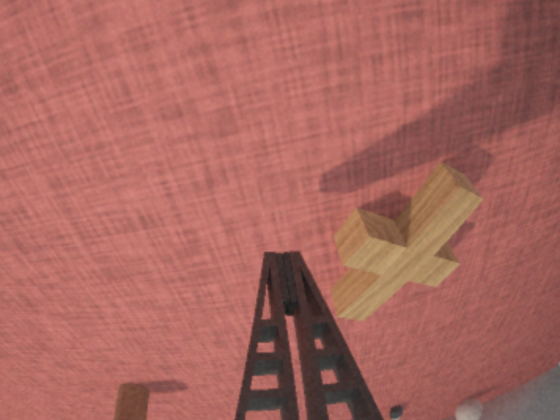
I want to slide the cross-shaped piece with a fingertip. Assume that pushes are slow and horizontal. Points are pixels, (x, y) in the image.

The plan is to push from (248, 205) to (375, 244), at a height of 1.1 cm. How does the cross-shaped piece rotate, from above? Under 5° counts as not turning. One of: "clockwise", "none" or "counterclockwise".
none
